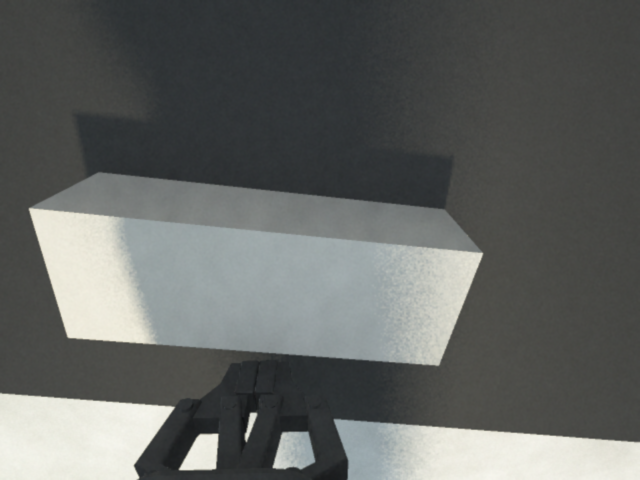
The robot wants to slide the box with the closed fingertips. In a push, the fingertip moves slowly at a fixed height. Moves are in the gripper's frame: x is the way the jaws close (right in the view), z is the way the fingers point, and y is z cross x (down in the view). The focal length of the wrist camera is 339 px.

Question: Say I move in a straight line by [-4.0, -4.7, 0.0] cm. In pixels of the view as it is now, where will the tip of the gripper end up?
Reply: [129, 276]

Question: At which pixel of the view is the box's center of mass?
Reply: [269, 269]

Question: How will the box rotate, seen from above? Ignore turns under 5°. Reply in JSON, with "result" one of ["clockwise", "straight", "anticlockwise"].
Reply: {"result": "clockwise"}
